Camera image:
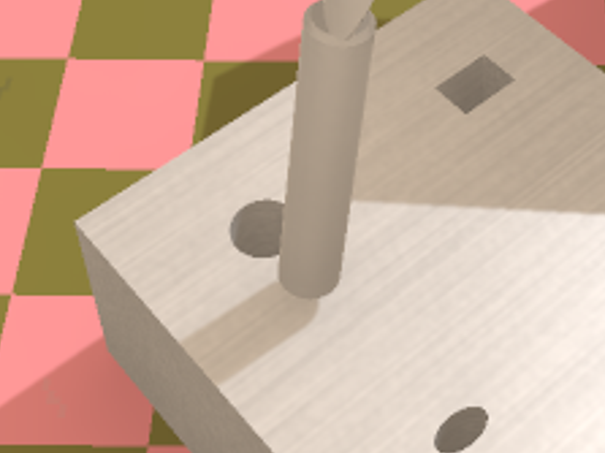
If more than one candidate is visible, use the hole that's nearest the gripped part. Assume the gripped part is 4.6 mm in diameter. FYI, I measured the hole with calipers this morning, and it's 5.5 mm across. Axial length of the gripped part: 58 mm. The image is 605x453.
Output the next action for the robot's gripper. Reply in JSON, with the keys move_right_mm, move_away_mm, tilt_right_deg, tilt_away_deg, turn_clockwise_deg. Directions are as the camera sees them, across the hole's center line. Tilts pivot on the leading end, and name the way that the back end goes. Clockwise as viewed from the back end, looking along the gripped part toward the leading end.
{"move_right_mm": -3.0, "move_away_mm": 6.0, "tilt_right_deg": -7, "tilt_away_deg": -4, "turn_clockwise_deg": 0}
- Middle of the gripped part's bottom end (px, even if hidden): (308, 277)
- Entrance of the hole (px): (264, 228)
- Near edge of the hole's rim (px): (267, 258)
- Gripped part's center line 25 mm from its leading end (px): (339, 26)
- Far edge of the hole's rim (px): (262, 200)
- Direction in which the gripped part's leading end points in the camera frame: [-0.11, 0.77, 0.63]
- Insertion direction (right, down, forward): [0.00, 0.72, 0.69]
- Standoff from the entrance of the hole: 1.8 mm
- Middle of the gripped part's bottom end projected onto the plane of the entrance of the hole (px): (309, 290)
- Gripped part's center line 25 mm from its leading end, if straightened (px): (293, 48)
